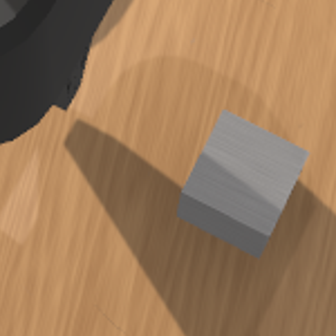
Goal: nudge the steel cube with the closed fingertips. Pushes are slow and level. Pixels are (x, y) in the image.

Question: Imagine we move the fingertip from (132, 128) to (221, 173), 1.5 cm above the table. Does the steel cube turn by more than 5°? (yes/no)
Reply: no
